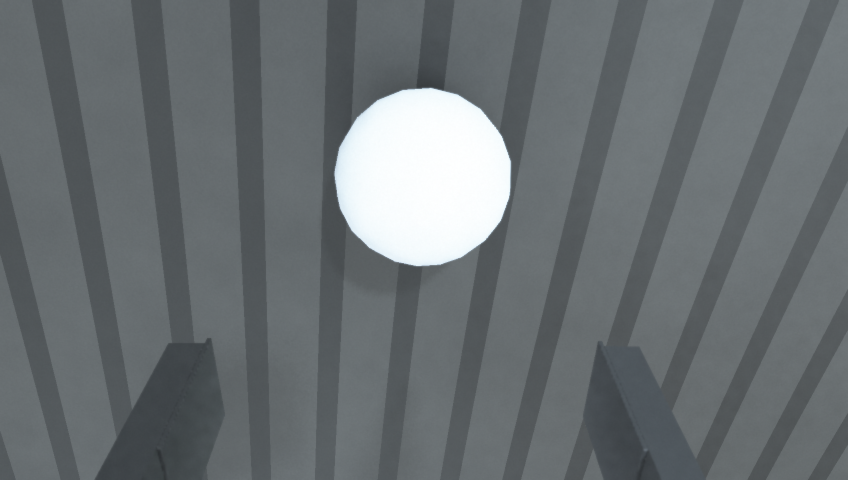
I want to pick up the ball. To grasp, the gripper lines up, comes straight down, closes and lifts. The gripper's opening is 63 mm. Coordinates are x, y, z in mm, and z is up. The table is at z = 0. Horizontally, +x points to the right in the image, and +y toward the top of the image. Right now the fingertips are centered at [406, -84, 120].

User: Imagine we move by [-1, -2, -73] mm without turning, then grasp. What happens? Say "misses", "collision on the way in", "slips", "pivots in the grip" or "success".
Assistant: slips

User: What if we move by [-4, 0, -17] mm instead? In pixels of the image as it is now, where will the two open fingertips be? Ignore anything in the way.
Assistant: [221, 316] and [546, 319]

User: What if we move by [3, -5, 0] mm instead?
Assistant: [237, 399] and [600, 400]

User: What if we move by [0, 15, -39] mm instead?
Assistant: [257, 195] and [552, 199]

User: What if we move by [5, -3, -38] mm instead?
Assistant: [287, 271] and [565, 274]
